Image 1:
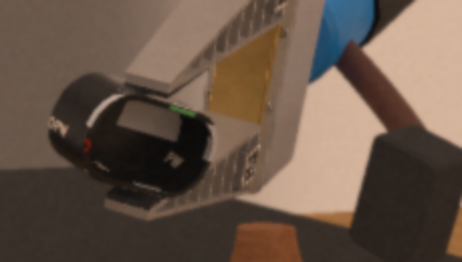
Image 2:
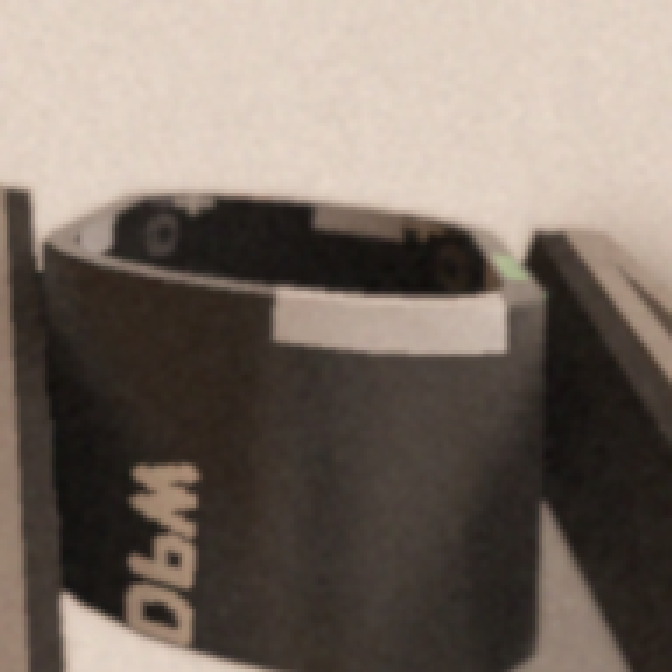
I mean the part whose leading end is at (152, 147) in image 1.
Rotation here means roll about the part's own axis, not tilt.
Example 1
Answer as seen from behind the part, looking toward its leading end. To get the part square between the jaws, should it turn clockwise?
yes
